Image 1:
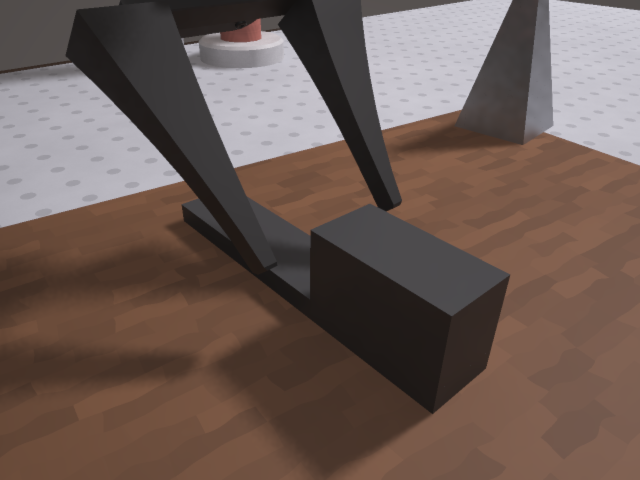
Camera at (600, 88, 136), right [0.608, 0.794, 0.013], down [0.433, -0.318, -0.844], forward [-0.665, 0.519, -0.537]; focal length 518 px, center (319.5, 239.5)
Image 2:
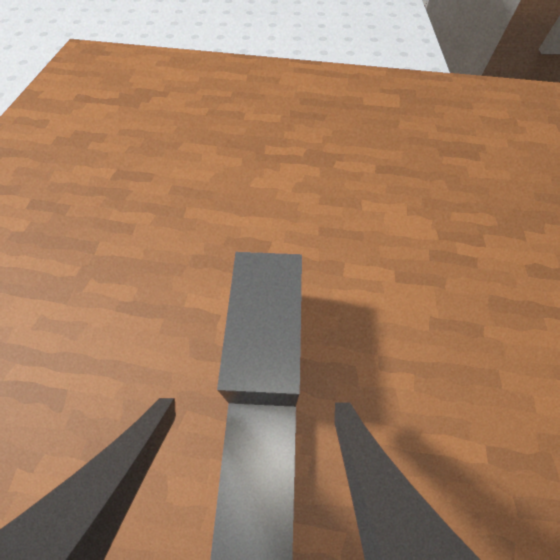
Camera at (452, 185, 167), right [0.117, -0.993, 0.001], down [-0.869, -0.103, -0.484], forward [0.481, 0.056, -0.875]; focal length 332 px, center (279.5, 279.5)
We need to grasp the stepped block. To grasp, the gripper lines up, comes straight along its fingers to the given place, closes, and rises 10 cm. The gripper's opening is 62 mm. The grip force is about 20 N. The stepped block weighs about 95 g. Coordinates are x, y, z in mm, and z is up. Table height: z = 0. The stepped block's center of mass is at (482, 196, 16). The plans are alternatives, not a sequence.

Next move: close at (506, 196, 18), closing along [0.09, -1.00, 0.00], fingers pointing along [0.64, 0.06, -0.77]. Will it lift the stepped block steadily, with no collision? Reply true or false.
true

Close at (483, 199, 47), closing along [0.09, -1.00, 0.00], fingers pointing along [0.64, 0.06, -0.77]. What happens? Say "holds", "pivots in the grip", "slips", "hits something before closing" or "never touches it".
never touches it

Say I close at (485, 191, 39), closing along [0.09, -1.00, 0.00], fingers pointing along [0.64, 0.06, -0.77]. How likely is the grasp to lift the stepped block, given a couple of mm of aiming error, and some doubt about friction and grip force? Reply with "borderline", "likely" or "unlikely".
likely

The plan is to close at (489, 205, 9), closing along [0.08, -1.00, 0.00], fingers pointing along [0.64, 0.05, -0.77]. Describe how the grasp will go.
It's held firmly, and lifts cleanly.

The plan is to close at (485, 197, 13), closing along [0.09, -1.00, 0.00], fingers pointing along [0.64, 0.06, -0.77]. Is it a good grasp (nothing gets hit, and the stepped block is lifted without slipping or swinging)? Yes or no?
Yes
